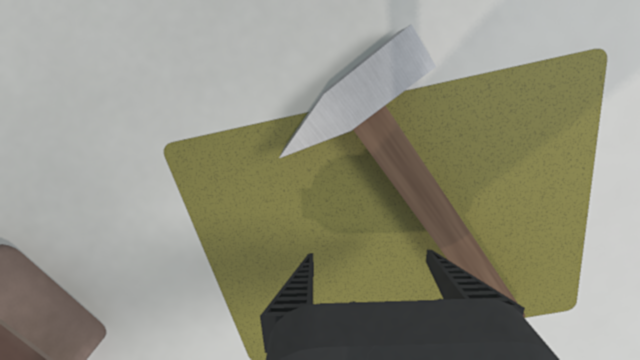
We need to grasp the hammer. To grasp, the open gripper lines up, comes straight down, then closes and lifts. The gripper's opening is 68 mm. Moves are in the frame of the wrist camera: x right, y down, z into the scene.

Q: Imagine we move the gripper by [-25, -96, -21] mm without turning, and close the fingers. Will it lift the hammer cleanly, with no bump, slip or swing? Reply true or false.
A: false

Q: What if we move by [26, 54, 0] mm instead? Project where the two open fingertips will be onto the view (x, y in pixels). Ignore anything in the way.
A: [356, 348] and [469, 344]

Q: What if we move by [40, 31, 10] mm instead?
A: [376, 303] and [482, 300]

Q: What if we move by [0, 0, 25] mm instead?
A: [314, 248] and [412, 245]

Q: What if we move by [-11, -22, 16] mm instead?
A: [297, 219] and [400, 216]

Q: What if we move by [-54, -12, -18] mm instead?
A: [213, 246] and [338, 242]

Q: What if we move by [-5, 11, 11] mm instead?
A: [306, 272] and [411, 268]

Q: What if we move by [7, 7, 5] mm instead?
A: [324, 268] and [434, 264]

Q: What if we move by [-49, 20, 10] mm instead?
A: [237, 285] and [343, 282]
